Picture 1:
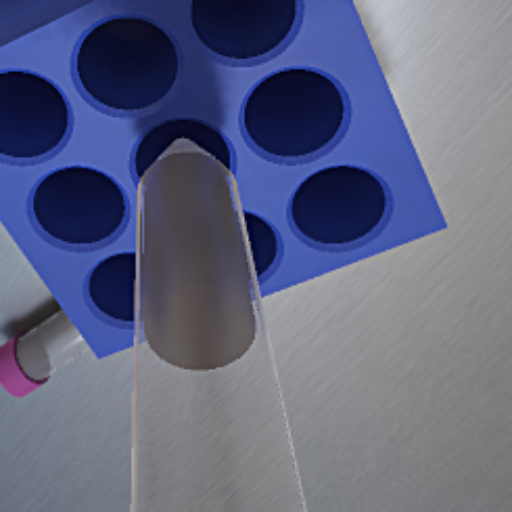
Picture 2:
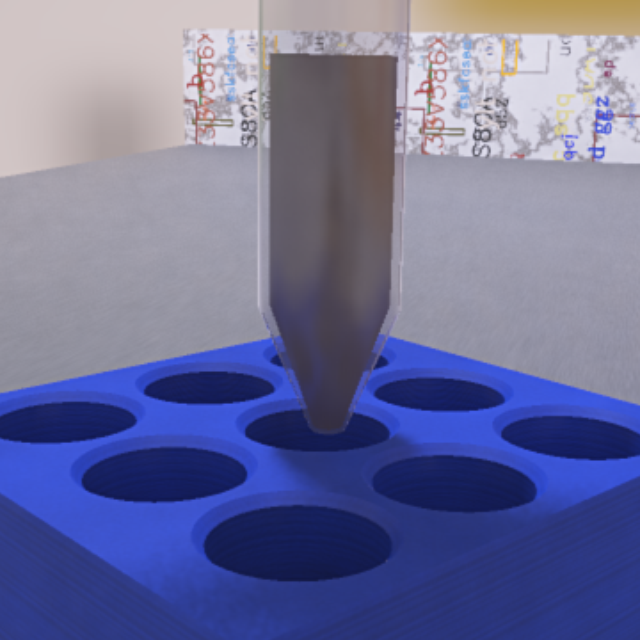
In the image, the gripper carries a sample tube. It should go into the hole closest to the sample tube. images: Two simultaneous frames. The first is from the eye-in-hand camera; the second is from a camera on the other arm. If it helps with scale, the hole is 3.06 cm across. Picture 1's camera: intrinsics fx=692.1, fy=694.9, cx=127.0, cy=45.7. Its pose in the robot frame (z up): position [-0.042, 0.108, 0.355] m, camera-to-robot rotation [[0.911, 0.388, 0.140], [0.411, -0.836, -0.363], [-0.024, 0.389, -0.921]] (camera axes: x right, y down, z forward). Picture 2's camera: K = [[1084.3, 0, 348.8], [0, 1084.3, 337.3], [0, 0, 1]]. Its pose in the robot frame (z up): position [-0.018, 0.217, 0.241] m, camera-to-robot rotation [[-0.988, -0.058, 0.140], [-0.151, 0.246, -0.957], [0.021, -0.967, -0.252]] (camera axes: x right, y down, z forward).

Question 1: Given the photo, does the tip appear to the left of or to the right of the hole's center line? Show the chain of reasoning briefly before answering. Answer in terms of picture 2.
Tip at (327,428), hole at (317,422)
Gap along the axis ≈ 1.1 mm
Pushed straight in, it lands at (327,433)
Its miss has a component of 10.0 px right
Scale that way ≈ 4.82 px/mm
Offset = 10.0 / 4.82 = 2.1 mm
Answer: right
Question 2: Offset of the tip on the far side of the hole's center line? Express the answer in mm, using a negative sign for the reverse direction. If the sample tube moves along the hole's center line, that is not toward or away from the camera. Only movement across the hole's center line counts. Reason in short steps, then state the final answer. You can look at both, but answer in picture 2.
Picture 2: tip at (327,428), hole at (317,422)
Picture 1: tip at (182,147), hole at (182,165)
Let g be the gap along the axis, d the offset away from picture 2's camera, and s the offset to the right in picture 2
s ≈ 2.1 mm
In picture 2 it looks -1.2 mm out along the axis: 0.94 g + 0.33 d = -1.2
In picture 1 it looks -5.4 mm out along the axis: 0.54 g + 0.79 d - 0.3 s = -5.4
Solving: g = 1.1 mm, d = -6.8 mm
Answer: -6.8
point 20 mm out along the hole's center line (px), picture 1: (186,202)
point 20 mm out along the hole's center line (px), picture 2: (319,330)
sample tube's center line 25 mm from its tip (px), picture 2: (329,309)
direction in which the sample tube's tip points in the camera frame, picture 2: [-0.02, 0.97, 0.25]
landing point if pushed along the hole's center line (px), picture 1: (182,145)
